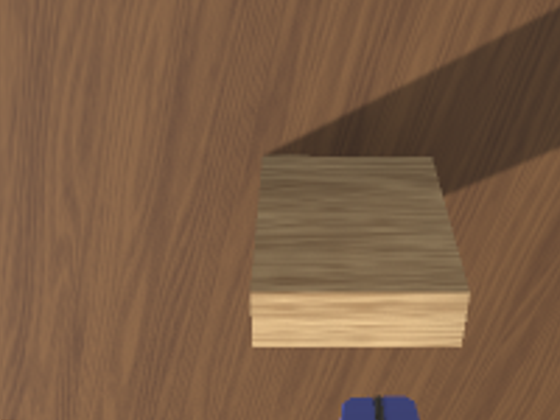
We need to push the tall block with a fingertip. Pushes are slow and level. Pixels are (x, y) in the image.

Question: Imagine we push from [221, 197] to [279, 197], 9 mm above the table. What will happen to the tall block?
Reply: It slides along with almost no turn.
